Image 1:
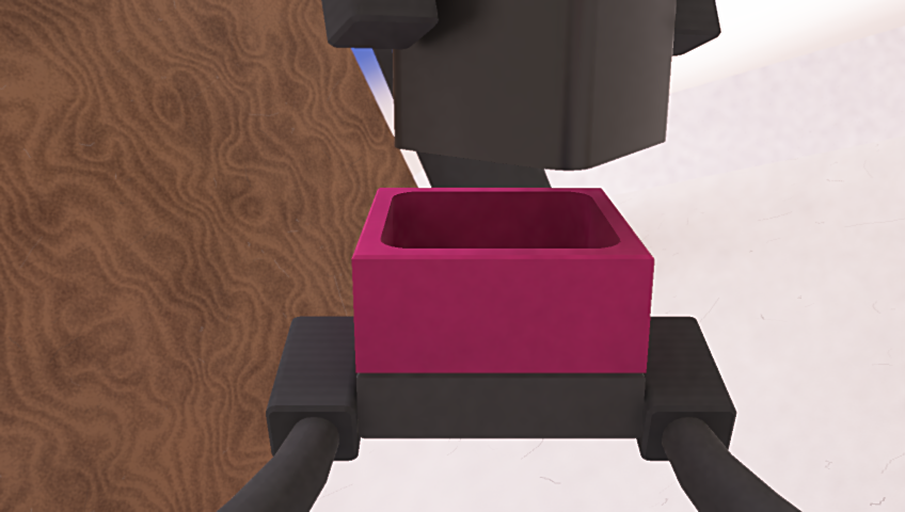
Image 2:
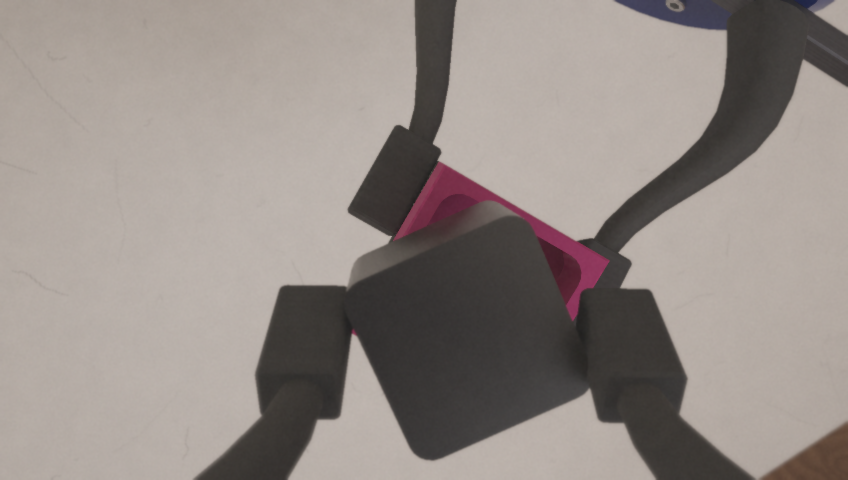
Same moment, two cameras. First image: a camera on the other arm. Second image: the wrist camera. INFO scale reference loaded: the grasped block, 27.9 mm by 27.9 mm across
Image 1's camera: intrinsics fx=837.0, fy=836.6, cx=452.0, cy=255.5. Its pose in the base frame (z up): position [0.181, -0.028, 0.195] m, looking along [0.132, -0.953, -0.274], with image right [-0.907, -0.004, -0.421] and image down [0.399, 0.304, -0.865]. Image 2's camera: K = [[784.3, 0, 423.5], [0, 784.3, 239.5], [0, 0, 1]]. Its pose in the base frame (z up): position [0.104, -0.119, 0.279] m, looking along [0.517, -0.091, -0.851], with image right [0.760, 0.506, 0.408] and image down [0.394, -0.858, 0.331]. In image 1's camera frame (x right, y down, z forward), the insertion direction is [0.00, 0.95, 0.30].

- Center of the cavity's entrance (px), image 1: (495, 216)
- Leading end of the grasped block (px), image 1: (532, 143)
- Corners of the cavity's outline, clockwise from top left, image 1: (394, 191), (588, 191), (626, 248), (377, 248)
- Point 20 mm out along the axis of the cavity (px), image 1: (498, 63)
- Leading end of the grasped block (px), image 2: (455, 303)
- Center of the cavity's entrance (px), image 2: (479, 296)
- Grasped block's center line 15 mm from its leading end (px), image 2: (464, 325)
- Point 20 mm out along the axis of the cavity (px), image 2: (494, 323)
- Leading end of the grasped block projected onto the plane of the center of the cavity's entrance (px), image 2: (450, 292)
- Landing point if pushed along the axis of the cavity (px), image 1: (530, 212)

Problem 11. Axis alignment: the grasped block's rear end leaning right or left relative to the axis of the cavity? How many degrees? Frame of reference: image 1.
0°

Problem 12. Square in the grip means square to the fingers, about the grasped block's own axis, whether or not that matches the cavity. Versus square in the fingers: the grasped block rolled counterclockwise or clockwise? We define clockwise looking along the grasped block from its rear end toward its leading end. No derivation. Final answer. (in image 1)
Counterclockwise

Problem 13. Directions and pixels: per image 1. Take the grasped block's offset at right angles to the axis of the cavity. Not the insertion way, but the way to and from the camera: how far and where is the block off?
2.3 mm too far from the camera

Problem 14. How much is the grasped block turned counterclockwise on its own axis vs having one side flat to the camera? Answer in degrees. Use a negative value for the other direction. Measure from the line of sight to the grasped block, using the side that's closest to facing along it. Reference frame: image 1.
-30

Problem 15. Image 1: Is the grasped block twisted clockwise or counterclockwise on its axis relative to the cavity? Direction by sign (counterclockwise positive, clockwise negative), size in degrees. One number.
-36
